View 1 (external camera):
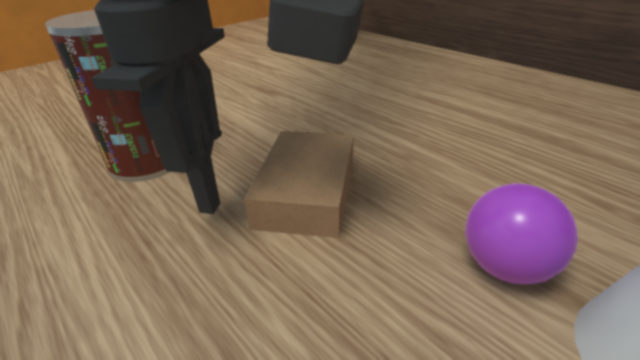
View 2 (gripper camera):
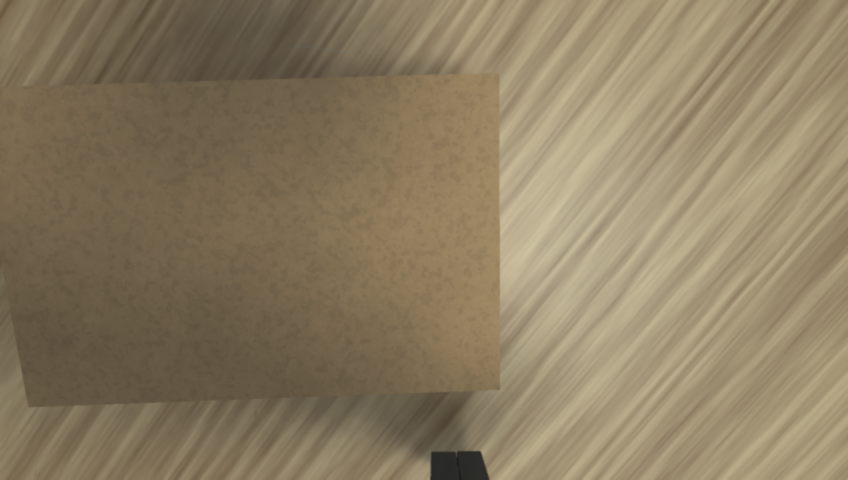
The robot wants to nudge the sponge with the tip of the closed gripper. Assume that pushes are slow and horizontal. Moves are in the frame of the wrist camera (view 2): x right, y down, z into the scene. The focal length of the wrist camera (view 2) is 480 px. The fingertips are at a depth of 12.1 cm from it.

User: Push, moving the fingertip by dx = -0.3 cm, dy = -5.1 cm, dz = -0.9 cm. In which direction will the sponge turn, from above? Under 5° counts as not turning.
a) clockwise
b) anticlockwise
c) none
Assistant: b
